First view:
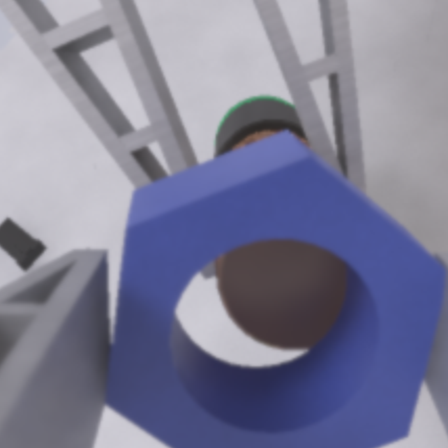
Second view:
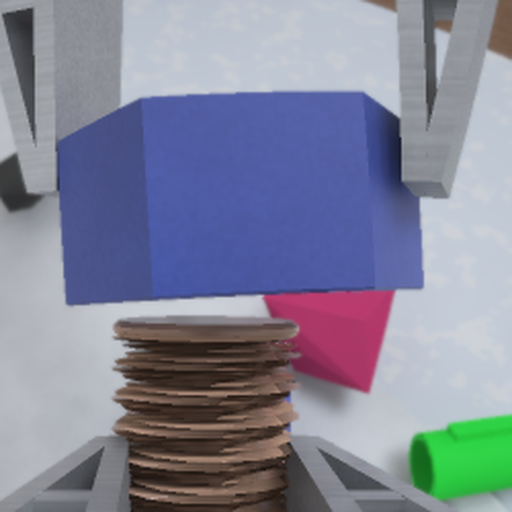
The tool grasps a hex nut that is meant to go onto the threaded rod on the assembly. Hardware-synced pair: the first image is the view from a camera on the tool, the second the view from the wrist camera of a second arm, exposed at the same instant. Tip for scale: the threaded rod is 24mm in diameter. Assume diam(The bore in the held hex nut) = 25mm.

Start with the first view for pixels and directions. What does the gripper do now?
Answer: Swing the hex nut's back end 3.6° left, pivoting on its leading end. Shift the hex nut 5.3 mm right and 1.1 mm farther from the camera. Then guide it straight on.
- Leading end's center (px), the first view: (259, 285)
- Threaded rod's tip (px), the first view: (296, 279)
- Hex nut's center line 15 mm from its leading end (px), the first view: (271, 323)
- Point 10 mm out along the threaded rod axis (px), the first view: (302, 302)
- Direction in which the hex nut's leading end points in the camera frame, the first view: [-0.07, -0.33, 0.94]
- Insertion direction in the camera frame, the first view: [0.00, -0.32, 0.95]
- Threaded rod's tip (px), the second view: (206, 319)
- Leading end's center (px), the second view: (248, 295)
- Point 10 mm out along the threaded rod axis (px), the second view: (206, 239)
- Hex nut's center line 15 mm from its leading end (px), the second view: (241, 173)
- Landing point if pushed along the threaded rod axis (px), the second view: (248, 320)
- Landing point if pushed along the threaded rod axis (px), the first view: (259, 278)
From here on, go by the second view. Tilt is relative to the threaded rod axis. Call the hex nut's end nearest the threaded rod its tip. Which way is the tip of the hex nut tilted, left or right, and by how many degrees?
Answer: Right, 3.5 degrees
